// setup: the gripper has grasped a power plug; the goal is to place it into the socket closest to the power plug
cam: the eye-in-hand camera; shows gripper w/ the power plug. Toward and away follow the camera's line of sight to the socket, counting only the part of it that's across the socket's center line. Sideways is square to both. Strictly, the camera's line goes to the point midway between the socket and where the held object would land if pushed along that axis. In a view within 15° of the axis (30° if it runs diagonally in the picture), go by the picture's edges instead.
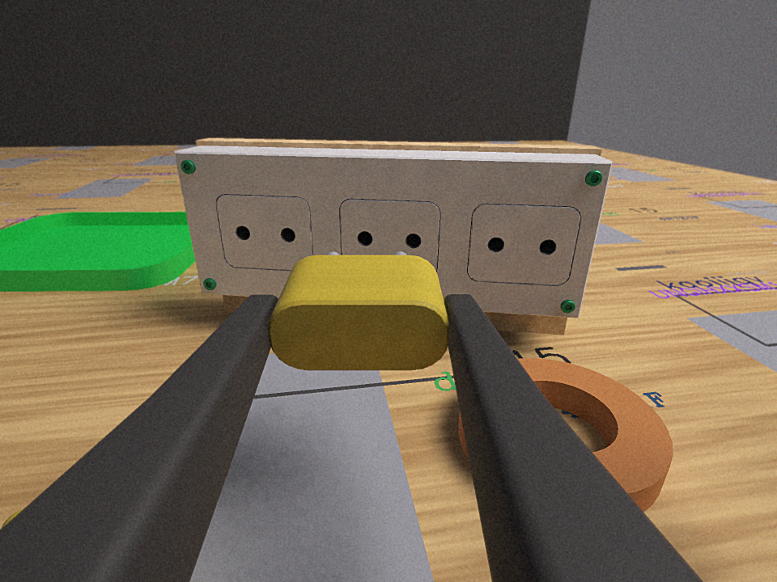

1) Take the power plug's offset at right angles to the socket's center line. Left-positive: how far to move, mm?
-4 mm
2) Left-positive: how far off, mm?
4 mm
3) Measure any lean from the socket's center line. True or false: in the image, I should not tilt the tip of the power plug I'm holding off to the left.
True
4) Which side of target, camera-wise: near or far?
Near.
